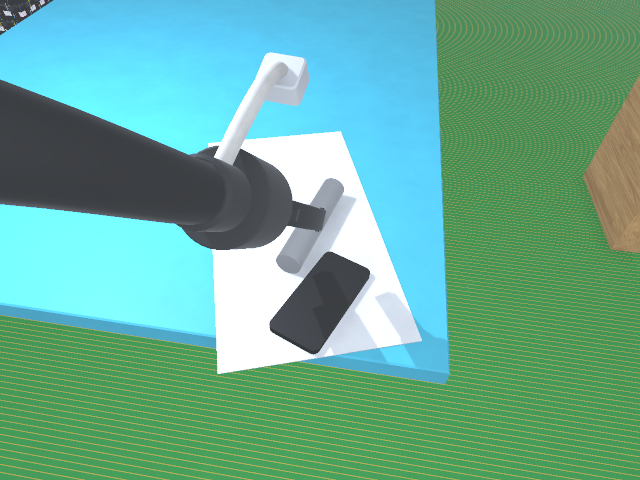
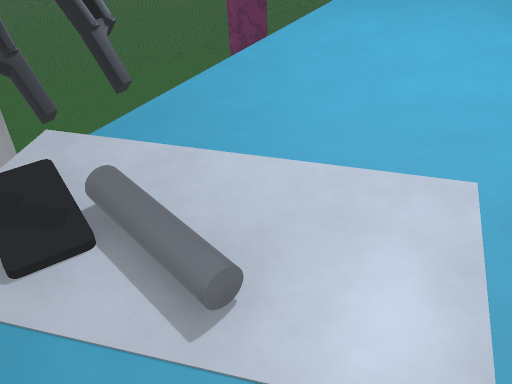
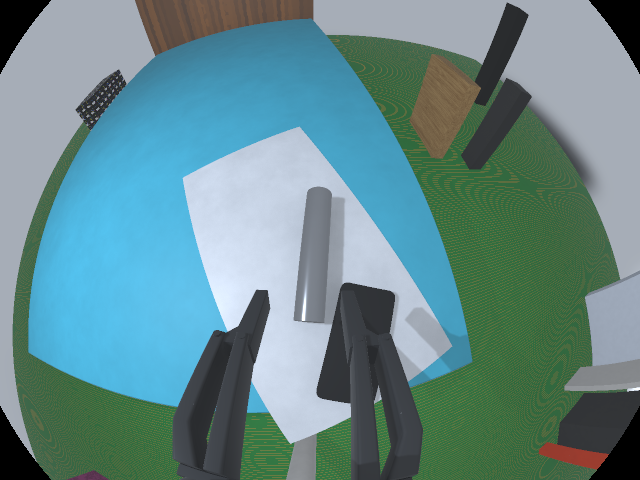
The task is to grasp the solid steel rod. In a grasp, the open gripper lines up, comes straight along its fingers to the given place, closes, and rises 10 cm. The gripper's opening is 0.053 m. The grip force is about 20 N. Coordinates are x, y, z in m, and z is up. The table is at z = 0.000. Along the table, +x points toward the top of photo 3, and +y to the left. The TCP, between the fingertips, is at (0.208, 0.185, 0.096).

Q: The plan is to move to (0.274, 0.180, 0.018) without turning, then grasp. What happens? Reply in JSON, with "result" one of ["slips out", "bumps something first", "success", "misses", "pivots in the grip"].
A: {"result": "success"}

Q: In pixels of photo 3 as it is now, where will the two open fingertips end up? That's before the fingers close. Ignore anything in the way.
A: (291, 253) and (336, 253)

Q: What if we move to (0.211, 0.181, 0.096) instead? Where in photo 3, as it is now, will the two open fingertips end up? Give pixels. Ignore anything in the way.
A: (274, 296) and (345, 296)

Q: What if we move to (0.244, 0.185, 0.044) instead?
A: (282, 271) and (334, 271)

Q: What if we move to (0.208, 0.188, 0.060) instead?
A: (273, 305) and (333, 306)

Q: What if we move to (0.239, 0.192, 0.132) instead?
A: (249, 242) and (332, 242)

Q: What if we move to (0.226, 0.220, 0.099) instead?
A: (226, 273) and (292, 275)

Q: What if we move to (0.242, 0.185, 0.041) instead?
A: (282, 274) and (334, 274)

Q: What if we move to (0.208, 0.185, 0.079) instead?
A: (273, 302) and (338, 303)

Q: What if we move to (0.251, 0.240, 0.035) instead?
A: (234, 266) and (281, 267)
